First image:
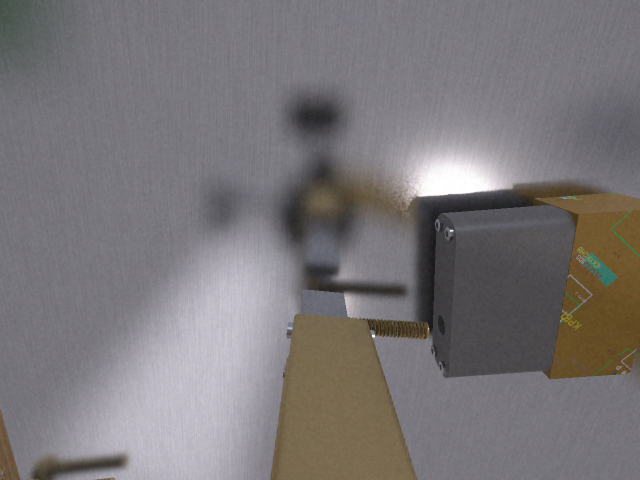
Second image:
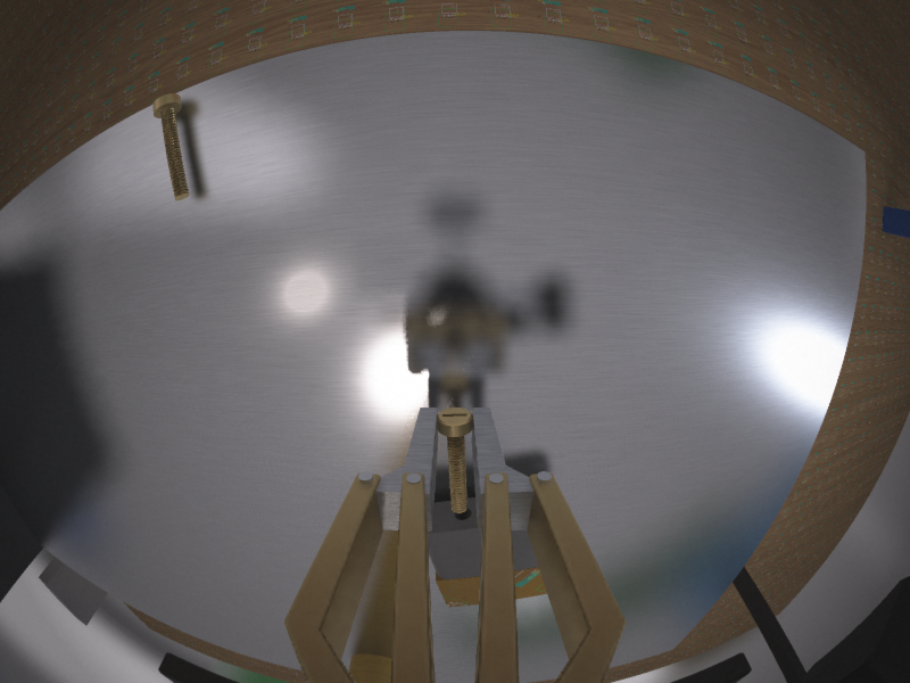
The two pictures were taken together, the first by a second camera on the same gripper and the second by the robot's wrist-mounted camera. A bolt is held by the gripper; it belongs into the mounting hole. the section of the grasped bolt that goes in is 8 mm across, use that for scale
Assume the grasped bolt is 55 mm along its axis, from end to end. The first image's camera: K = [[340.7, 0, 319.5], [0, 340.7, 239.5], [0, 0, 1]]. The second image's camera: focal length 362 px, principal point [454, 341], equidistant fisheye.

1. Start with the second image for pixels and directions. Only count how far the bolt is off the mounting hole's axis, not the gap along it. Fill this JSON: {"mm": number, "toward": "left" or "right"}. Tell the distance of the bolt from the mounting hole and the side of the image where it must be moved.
{"mm": 1.1, "toward": "right"}
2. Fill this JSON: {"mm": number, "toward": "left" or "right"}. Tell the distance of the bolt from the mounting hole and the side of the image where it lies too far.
{"mm": 1.1, "toward": "left"}
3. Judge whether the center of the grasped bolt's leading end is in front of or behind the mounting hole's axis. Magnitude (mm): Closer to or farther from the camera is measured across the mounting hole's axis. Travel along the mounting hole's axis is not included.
in front, 2.9 mm
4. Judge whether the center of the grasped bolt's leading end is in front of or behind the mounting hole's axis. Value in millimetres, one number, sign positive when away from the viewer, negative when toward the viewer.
-2.9
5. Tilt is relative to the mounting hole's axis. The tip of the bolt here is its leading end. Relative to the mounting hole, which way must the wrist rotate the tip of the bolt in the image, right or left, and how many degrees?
Right, 8 degrees
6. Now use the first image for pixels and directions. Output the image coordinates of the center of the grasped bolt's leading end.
[426, 331]
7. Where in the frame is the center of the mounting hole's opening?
[441, 324]
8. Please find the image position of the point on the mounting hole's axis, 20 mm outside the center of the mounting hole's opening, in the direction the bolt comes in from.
[397, 328]
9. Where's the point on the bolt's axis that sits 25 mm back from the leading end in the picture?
[371, 327]
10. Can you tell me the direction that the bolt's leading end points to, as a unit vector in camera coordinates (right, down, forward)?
[1.00, 0.07, 0.01]
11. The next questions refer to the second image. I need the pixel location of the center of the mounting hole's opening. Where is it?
[463, 513]
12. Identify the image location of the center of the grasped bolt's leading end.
[459, 508]
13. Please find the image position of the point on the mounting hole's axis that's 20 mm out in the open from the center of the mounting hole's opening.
[455, 486]
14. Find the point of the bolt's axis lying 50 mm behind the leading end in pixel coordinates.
[455, 425]
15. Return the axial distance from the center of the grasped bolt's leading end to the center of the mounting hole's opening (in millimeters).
7.5 mm
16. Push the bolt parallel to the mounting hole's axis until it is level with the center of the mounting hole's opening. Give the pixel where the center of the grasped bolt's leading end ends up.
[462, 518]
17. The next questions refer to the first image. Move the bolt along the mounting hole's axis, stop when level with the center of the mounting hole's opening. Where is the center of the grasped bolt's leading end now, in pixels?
[443, 329]
